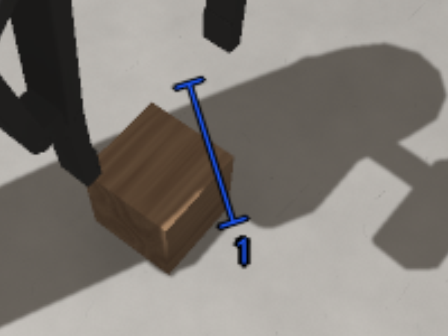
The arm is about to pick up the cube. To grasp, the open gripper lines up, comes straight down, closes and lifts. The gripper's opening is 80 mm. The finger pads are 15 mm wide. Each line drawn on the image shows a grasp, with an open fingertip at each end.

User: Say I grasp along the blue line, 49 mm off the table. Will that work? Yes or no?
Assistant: No
